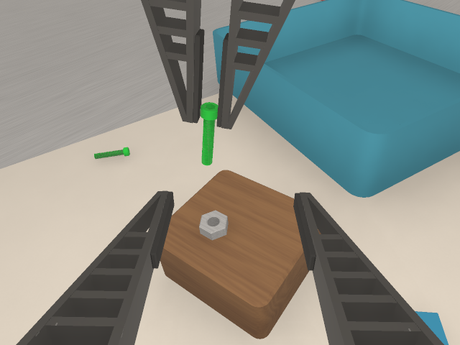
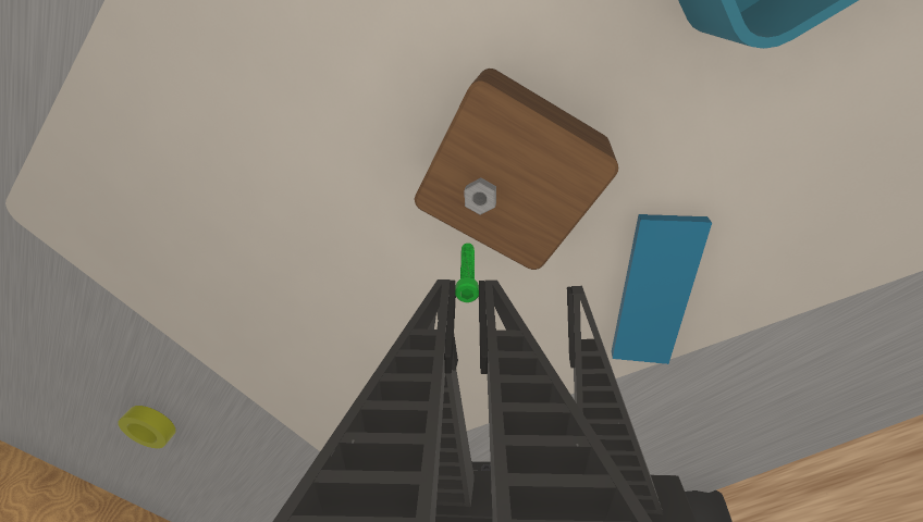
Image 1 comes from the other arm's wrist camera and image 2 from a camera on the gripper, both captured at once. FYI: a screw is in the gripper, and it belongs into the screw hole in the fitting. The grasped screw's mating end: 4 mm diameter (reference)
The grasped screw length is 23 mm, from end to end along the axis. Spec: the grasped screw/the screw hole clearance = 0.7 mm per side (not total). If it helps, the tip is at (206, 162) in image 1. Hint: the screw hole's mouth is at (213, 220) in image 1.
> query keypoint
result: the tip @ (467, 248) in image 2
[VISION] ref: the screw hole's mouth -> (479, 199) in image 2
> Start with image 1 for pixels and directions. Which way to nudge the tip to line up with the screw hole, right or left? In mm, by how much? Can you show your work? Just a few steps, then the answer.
Tip at (206, 162), screw hole at (213, 220)
Gap along the axis ≈ 33.8 mm
Pushed straight in, it lands at (215, 222)
Its miss has a component of 2.3 px right
Scale that way ≈ 2.33 px/mm
Offset = 2.3 / 2.33 = 1.0 mm
Answer: 1.0 mm left
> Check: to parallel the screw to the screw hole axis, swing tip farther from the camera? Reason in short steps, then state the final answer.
If it were straight, the screw would be seen about 51° from end-on
It's seen about 50° from end-on
Its tail end leans 51 - 50 = 1° closer to the camera, so its tip points farther from the camera
Answer: No
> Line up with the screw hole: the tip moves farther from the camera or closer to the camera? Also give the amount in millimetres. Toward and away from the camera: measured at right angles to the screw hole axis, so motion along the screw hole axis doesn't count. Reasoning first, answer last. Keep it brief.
Image 1: tip at (206, 162), screw hole at (213, 220)
Image 2: tip at (467, 248), screw hole at (479, 199)
Let g be the gap along the axis, d the offset away from image 1's camera, and s the offset to the right in image 1
s ≈ 1.0 mm
In image 1 it looks 21.3 mm out along the axis: 0.65 g + 0.76 d = 21.3
In image 2 it looks 15.1 mm out along the axis: 0.44 g - 0.75 d - 0.5 s = 15.1
Solving: g = 33.9 mm, d = -0.9 mm
Answer: 0.9 mm farther
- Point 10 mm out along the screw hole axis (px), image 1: (210, 205)
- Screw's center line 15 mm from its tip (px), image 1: (208, 128)
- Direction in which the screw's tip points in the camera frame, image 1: [-0.09, 0.74, 0.67]
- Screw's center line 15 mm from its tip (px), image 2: (467, 275)
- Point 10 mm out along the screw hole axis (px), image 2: (475, 211)
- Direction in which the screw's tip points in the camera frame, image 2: [0.02, -0.52, 0.85]
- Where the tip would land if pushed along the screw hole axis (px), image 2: (482, 201)
